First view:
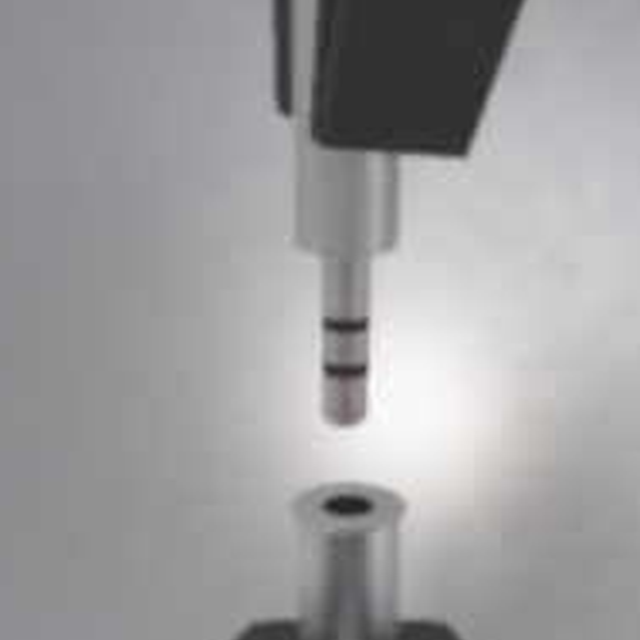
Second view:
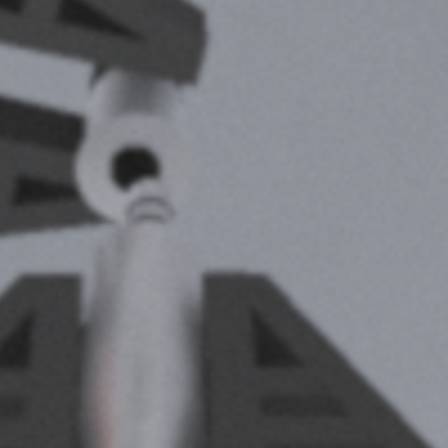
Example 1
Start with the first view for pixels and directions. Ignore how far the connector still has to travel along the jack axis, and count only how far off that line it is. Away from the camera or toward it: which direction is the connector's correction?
Toward the camera.

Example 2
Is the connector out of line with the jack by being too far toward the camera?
No

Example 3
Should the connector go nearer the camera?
Yes
